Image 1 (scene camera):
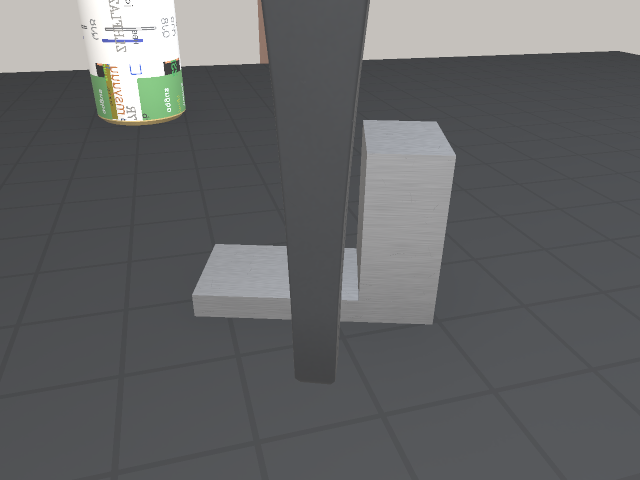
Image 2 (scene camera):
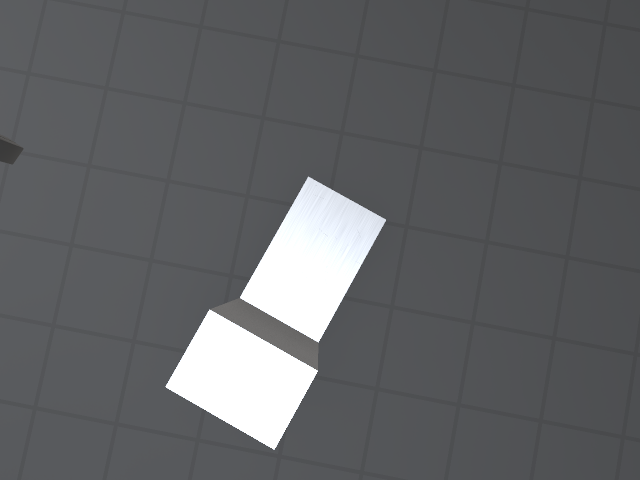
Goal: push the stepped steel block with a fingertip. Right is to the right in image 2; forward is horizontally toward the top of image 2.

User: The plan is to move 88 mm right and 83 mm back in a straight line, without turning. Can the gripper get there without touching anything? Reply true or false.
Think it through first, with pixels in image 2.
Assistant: Path of the gripper's tip: [13, 152] to [258, 387]
Height above the table: 56 mm to 56 mm
After 90 mm, a finger hits the stepped steel block at [200, 327].
Answer: false
